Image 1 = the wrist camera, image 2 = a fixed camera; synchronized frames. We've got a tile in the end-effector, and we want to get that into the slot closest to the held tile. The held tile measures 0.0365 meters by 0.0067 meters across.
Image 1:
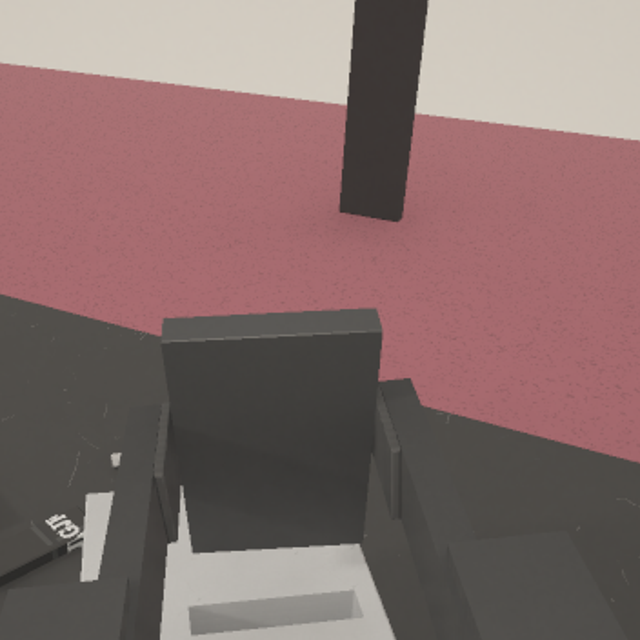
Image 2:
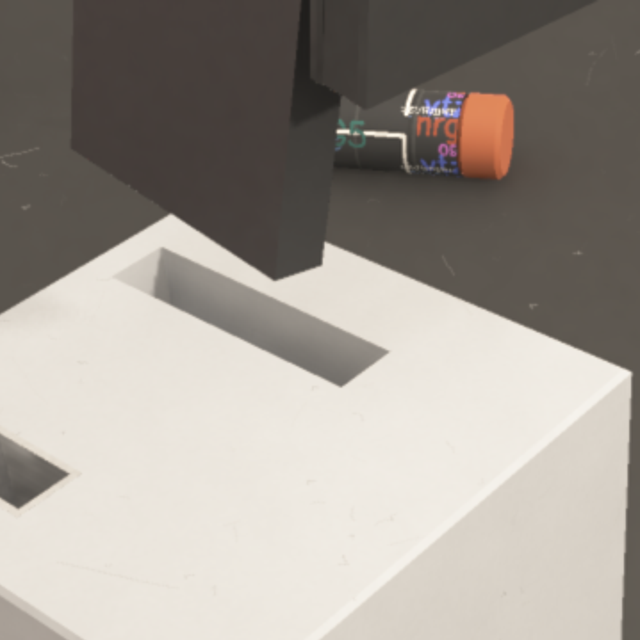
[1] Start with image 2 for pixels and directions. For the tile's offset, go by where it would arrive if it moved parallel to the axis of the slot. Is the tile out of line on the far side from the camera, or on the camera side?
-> On the camera side, 3.0 mm.
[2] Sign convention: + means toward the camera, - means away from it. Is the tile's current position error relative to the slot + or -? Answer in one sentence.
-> The error is +.
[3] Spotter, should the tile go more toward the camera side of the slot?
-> No
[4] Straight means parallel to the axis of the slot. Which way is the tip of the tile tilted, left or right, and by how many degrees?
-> Left, 11 degrees
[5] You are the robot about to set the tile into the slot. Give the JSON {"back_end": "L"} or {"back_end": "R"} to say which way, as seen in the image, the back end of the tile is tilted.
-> {"back_end": "R"}
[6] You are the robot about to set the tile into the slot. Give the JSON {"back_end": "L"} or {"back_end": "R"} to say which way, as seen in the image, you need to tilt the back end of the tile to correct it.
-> {"back_end": "L"}
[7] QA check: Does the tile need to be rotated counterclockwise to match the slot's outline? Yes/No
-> Yes
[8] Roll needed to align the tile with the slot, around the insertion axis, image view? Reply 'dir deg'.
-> ccw 6
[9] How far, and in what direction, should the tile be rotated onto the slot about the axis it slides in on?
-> 6 degrees counterclockwise
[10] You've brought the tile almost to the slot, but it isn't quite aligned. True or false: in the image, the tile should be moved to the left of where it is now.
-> False
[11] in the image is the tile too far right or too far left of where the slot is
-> too far left
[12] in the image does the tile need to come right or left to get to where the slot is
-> right
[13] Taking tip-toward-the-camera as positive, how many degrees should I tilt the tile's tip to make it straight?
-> -3 degrees
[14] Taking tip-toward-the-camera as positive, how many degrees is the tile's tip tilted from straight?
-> 3 degrees
